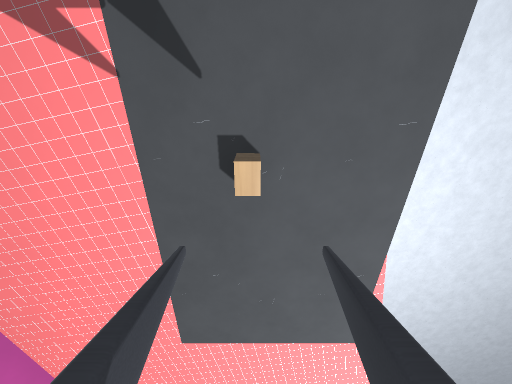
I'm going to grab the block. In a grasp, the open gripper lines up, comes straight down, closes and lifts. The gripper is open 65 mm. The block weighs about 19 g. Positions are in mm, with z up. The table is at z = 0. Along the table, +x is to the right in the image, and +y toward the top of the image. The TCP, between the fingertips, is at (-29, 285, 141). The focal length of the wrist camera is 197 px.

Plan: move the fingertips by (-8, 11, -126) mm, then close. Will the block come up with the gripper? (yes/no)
yes

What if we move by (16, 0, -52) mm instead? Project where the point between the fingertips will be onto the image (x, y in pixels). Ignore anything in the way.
(277, 200)

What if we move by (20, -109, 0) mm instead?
(283, 372)
